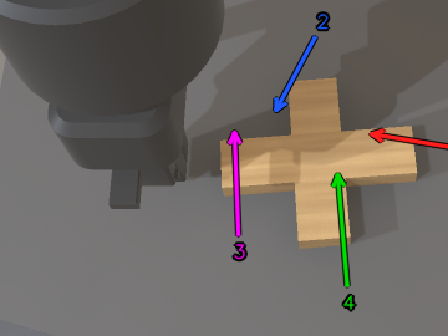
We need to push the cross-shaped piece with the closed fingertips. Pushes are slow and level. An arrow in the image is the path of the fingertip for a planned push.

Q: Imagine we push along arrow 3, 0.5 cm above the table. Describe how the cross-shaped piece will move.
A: It slides, and turns clockwise by about 40° (seen from above).
